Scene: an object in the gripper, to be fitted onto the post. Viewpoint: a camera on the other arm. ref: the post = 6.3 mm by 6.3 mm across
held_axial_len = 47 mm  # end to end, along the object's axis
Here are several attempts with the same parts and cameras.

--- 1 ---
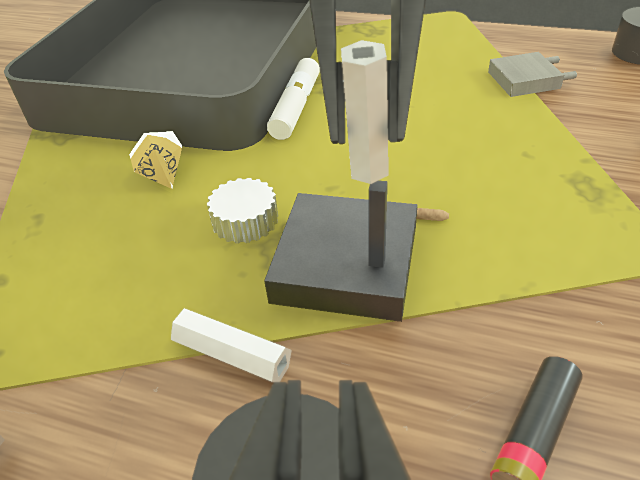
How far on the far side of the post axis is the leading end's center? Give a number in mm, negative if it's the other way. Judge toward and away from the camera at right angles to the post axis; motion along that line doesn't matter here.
+1
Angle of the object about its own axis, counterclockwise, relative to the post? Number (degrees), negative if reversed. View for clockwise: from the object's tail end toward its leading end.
+13
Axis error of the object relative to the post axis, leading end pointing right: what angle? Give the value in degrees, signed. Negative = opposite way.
+2

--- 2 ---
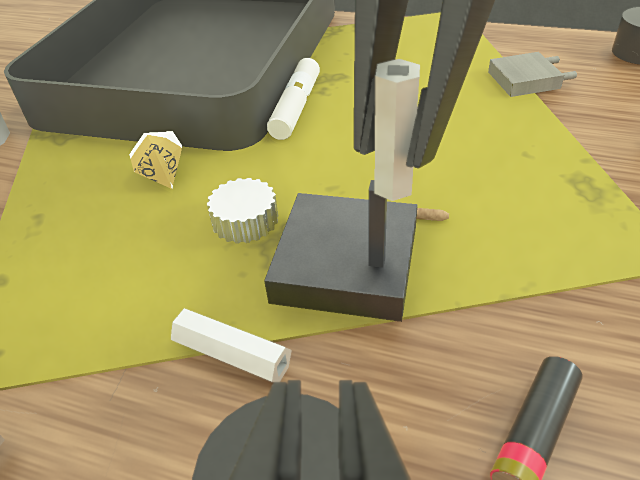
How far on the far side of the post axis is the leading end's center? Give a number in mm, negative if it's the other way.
-1
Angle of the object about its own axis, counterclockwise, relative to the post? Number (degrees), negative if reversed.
+4
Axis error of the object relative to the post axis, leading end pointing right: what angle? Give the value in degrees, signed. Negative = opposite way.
0

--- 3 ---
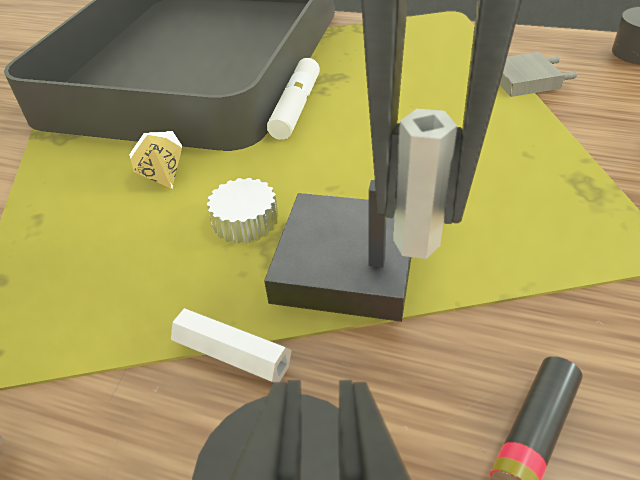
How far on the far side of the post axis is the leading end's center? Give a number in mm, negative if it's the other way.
-30
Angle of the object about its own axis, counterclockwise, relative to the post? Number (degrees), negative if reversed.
+29
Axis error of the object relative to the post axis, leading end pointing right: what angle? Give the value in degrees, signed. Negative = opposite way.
-1

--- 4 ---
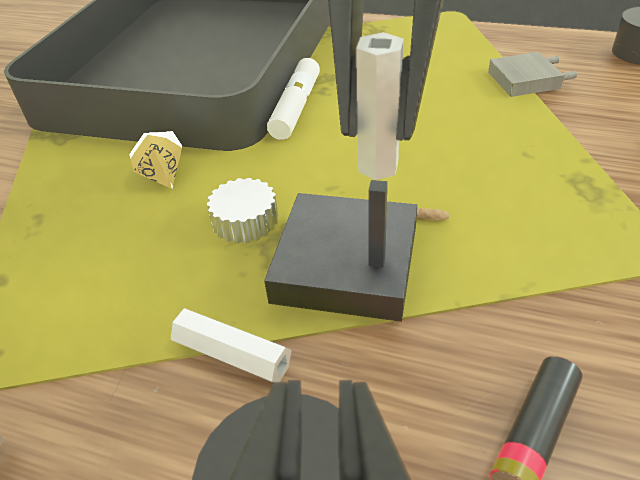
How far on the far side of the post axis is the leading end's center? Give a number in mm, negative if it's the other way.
0
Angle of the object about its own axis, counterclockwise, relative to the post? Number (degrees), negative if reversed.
0
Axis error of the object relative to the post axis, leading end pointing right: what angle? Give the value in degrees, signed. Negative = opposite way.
0

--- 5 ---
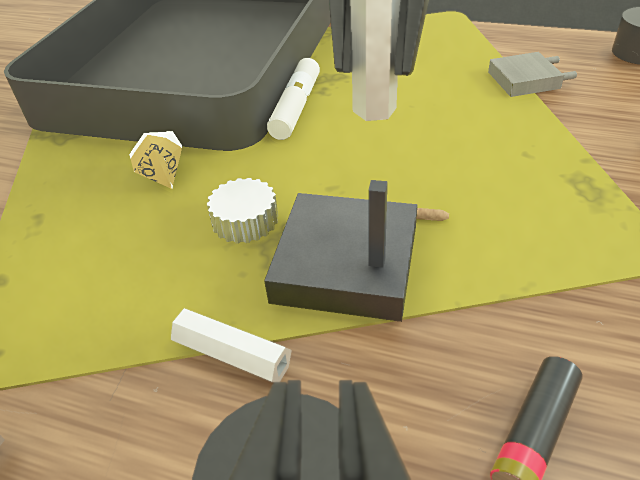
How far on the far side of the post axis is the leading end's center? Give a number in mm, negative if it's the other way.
+10
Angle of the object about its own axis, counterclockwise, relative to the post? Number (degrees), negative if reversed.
-14
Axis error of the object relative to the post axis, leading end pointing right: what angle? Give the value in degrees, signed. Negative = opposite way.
0

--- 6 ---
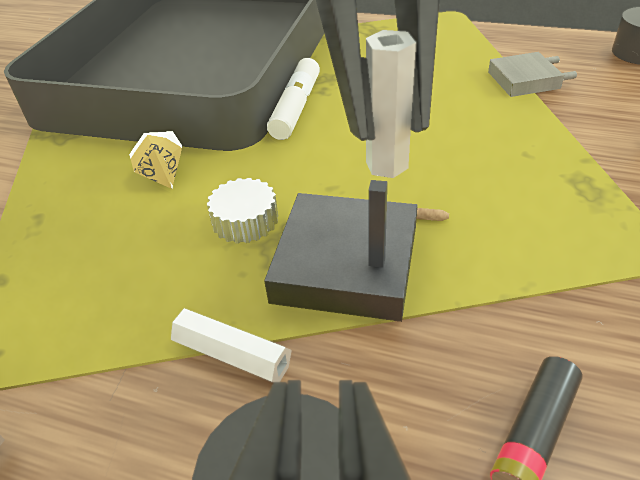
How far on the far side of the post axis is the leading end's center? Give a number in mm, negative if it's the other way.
-1
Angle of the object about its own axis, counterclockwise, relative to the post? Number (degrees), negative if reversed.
+25
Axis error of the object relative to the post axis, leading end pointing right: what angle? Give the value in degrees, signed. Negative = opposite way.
0

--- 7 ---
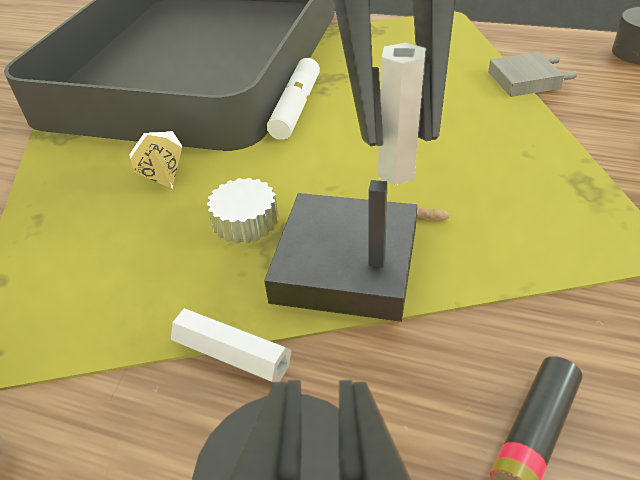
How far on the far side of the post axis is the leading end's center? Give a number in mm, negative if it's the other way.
+5
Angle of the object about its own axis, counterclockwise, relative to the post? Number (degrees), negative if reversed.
+3
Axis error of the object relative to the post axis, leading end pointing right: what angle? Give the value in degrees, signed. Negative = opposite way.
-1

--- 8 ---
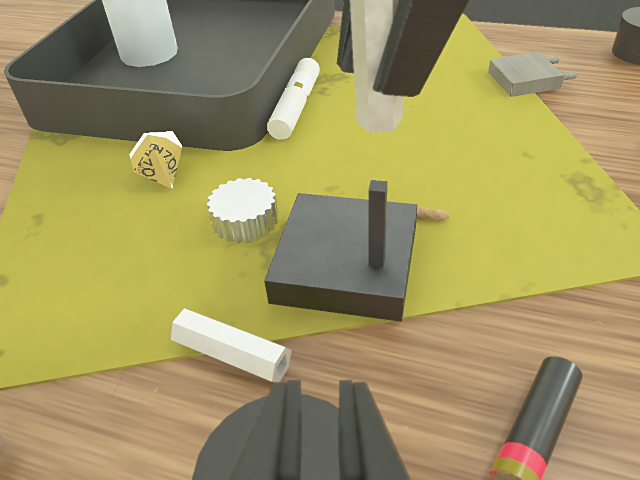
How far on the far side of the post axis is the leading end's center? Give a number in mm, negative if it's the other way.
-1
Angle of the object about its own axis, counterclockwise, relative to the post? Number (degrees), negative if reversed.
-18
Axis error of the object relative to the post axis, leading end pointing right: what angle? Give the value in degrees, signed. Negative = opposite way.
+2
